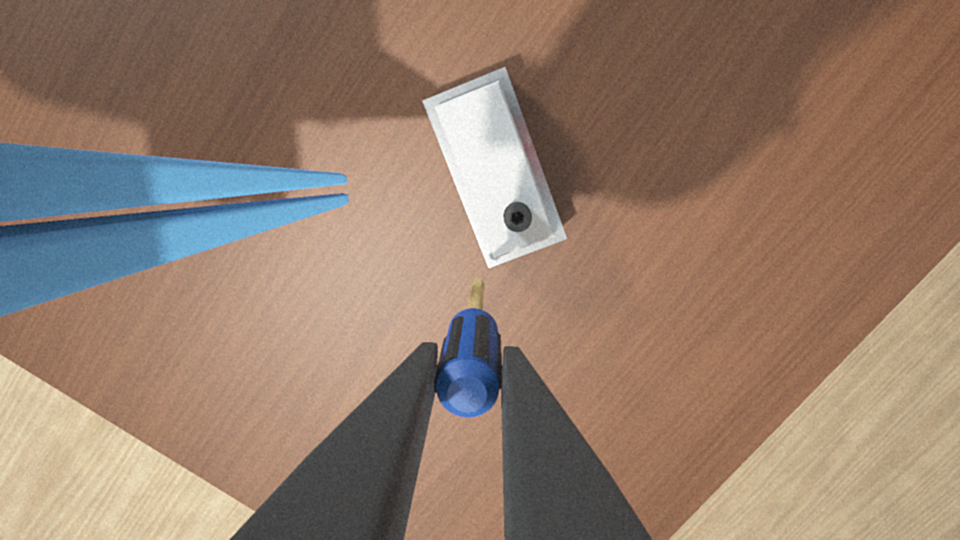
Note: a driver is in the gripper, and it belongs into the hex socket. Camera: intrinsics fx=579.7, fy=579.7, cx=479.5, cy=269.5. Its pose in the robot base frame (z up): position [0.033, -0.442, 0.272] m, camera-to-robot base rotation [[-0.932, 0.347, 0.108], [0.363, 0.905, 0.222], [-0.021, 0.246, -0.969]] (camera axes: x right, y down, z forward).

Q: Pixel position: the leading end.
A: [478, 283]
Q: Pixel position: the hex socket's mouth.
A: [517, 218]
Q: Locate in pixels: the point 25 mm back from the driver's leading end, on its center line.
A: [476, 302]
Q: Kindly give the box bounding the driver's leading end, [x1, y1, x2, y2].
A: [472, 278, 484, 289]
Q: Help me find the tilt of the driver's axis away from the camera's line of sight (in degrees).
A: 16 degrees
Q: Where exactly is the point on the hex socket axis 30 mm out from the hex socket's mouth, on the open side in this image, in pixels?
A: [521, 231]
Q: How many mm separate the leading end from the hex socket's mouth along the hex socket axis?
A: Unclear when looking along the axis: probably 1 to 25 mm. A side view would help.
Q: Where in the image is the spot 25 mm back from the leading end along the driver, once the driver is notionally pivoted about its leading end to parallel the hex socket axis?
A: [476, 302]
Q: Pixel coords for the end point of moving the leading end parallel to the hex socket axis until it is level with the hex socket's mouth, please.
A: [478, 277]
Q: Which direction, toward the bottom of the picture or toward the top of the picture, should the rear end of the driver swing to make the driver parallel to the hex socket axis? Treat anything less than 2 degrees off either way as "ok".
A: ok
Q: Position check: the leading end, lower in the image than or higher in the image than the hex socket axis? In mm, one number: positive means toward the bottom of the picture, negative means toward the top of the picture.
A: 24.9
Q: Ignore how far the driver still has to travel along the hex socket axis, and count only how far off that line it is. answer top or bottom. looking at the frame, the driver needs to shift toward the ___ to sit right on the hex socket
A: top
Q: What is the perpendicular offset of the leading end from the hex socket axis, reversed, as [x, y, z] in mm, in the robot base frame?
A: [-23.7, -17.4, 0.0]
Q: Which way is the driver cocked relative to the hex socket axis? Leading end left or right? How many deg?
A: 0 degrees
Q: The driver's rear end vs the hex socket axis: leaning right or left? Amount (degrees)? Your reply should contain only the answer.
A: 0 degrees
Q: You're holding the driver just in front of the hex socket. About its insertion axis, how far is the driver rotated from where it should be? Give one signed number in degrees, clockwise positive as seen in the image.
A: +24°
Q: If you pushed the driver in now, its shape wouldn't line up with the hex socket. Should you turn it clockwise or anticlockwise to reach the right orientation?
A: Turn it anticlockwise.
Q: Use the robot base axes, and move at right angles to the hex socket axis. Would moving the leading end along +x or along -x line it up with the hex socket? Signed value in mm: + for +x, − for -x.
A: -23.7
